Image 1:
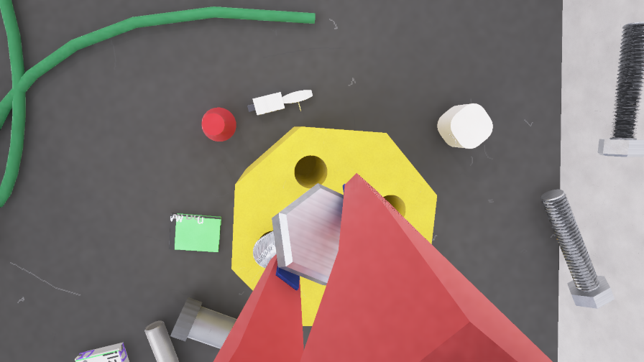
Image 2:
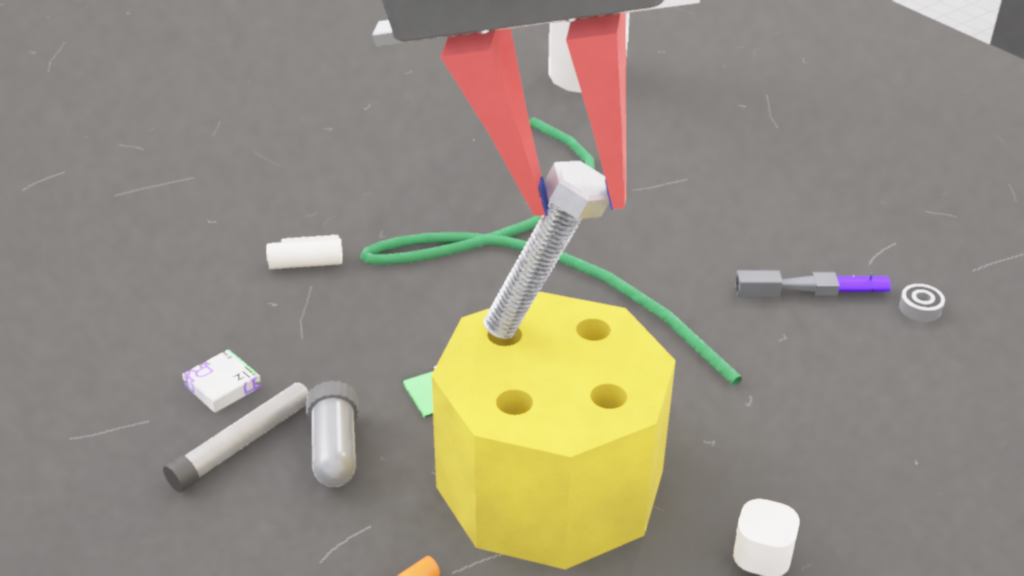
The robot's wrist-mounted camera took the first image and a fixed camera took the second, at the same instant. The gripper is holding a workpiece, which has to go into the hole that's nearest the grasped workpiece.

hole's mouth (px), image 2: (504, 334)
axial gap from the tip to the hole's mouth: 3.1 mm
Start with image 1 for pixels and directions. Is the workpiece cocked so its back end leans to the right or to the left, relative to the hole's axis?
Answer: right
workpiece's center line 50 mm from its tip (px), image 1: (293, 243)
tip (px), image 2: (498, 327)
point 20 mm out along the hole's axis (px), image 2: (504, 301)
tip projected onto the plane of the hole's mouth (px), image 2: (498, 332)
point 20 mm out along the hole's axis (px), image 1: (273, 260)
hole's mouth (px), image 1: (273, 246)
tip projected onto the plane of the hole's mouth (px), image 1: (268, 249)
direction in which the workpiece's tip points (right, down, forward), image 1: [-0.31, 0.22, 0.92]
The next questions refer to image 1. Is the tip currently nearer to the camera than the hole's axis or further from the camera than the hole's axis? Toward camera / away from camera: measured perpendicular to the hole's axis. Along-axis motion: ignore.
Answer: further
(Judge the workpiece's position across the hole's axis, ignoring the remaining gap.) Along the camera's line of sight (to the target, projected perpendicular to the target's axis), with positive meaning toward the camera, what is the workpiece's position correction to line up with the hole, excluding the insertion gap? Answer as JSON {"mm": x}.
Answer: {"mm": 1.8}
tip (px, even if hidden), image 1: (268, 251)
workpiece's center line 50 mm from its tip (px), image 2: (544, 247)
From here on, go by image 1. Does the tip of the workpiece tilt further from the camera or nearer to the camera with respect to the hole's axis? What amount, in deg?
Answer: further, 22°
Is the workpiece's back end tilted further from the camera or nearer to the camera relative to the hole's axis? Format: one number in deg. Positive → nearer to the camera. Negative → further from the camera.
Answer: 22
